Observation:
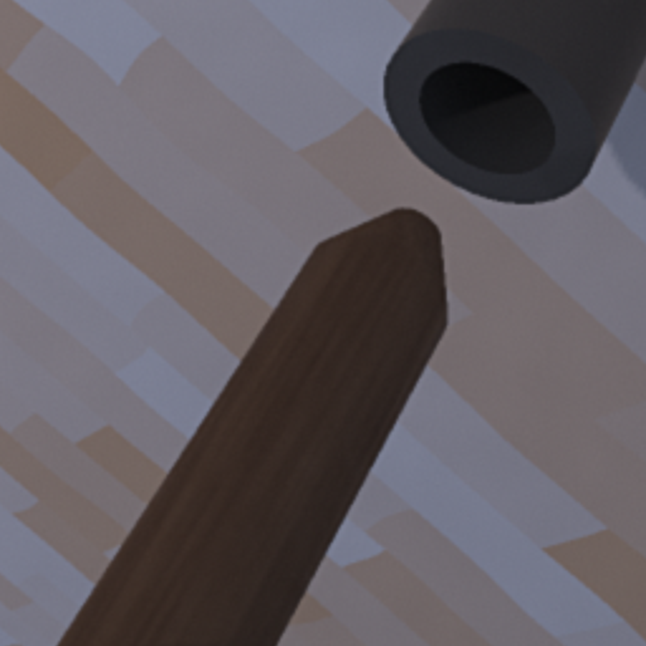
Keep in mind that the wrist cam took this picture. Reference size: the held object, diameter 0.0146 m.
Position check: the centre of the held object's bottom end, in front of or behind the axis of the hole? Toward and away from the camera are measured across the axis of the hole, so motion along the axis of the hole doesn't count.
Behind
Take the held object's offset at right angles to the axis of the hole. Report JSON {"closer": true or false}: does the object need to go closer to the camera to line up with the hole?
{"closer": true}
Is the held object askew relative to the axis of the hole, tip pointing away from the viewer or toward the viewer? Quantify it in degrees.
0 degrees
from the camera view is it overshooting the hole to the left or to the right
to the left
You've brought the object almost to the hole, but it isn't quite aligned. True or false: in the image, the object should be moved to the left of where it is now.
False
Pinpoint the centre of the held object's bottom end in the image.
(414, 229)
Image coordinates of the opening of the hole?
(486, 119)
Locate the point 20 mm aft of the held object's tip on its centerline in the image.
(325, 380)
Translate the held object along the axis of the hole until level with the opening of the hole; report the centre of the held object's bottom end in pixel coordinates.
(465, 142)
